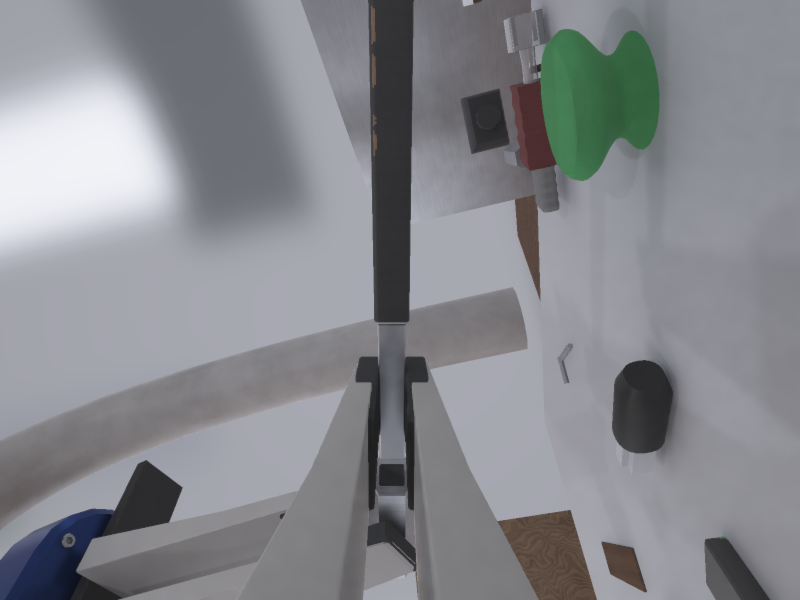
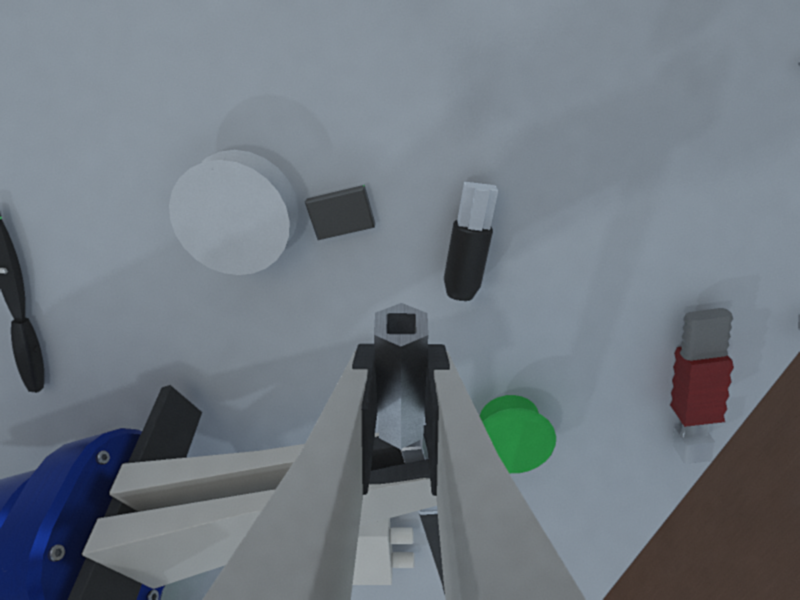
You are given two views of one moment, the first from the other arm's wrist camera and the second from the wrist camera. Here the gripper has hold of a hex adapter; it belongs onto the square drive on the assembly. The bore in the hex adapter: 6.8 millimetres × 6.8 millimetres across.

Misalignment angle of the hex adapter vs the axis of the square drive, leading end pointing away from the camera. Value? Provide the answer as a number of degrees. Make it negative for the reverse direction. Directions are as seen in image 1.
-10
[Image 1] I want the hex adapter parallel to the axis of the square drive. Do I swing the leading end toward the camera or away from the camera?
Away
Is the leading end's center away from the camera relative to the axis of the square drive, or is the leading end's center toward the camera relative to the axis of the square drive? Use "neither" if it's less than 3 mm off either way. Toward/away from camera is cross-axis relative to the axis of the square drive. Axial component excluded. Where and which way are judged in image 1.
neither
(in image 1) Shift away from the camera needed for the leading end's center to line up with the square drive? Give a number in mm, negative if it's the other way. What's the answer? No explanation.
2
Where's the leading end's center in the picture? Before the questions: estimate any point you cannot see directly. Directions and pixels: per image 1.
[391, 474]
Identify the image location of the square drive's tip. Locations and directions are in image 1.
[392, 451]
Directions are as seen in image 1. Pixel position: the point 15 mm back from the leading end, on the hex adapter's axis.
[392, 508]
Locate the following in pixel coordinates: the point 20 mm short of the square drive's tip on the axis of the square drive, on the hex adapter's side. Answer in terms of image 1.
[392, 508]
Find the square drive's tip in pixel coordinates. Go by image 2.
[411, 438]
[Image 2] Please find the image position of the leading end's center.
[401, 427]
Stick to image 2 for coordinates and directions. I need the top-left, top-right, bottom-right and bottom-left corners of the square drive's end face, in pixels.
[402, 431], [420, 430], [420, 446], [401, 447]
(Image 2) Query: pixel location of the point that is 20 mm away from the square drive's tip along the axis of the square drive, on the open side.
[399, 397]
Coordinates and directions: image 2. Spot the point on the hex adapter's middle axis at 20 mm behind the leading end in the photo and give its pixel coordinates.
[401, 382]
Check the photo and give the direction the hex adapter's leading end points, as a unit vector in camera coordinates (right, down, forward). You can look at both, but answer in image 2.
[0.01, 0.74, 0.67]
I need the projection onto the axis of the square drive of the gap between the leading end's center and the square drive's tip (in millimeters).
6
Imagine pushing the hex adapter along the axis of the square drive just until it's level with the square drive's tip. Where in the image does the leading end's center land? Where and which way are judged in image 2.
[404, 439]
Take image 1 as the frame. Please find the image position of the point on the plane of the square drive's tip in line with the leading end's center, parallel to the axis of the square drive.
[391, 456]
